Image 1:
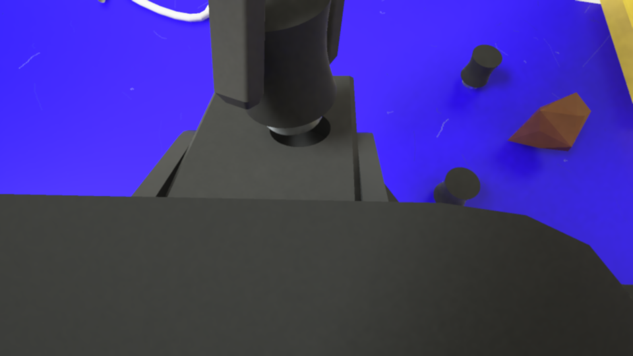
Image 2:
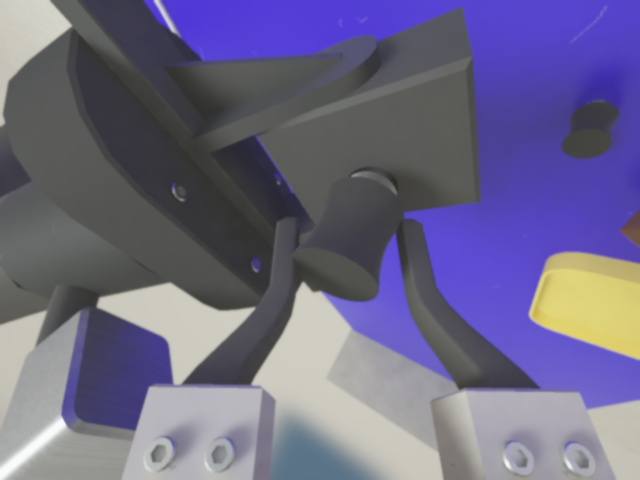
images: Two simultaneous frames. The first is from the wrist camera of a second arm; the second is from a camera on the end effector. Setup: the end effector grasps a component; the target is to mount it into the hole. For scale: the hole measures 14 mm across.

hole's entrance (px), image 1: (300, 127)
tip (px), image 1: (293, 113)
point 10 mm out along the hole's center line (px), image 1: (297, 88)
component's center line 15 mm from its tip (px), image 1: (282, 57)
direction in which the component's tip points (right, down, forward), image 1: [0.08, 0.57, 0.82]
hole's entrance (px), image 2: (371, 187)
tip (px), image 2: (371, 191)
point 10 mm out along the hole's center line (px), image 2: (367, 214)
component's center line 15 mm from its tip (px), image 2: (352, 234)
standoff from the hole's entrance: 3 mm
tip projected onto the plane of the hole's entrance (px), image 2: (372, 182)
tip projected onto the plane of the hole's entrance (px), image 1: (294, 125)
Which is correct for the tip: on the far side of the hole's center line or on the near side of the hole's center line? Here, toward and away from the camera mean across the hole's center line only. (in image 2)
near side
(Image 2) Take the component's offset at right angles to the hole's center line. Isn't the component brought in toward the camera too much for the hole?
Yes
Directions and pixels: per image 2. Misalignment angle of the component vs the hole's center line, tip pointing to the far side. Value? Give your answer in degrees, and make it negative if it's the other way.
-1
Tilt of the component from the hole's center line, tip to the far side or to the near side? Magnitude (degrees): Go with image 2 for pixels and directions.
1° to the near side
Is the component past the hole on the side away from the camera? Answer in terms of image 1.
Yes
